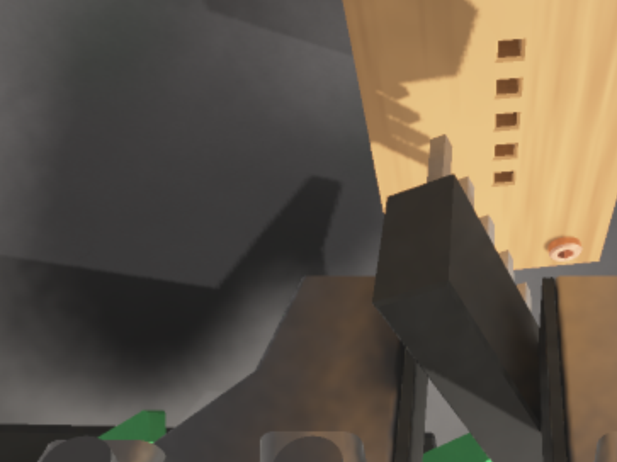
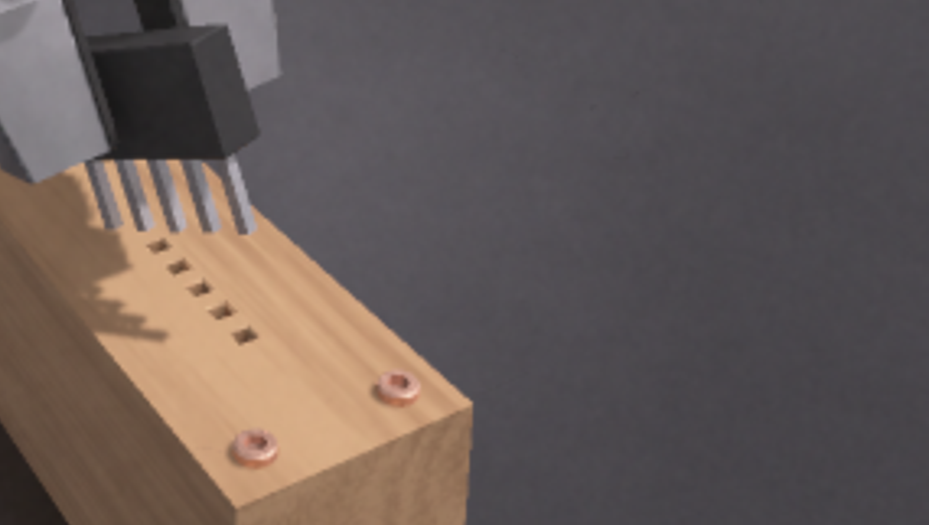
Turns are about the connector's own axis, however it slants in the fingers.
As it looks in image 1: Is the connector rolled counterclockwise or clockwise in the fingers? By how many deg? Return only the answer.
23° counterclockwise

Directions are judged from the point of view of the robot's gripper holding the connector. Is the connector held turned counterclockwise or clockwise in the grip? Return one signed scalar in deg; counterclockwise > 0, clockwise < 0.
23

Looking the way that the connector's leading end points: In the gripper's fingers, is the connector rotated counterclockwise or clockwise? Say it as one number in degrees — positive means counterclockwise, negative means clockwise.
23
